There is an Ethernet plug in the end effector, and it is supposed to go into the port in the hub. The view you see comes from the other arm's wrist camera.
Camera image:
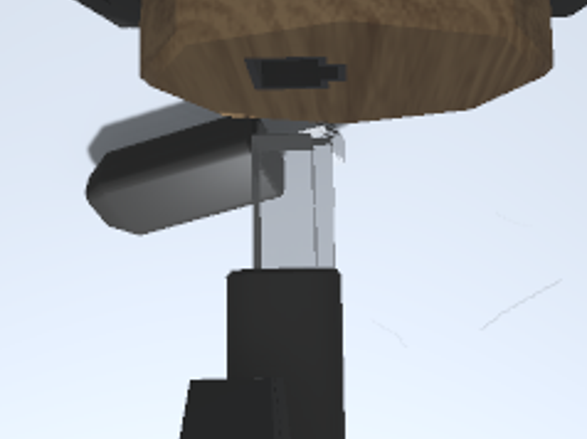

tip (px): (284, 142)
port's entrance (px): (288, 73)
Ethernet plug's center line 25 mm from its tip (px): (288, 362)
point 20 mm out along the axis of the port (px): (291, 240)
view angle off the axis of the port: 75°
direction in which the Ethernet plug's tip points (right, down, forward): [-0.02, -0.99, 0.14]
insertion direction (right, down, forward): [-0.02, -0.99, 0.16]
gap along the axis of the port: 8.9 mm
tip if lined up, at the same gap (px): (289, 147)
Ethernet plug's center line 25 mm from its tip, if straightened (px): (287, 362)
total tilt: 1°
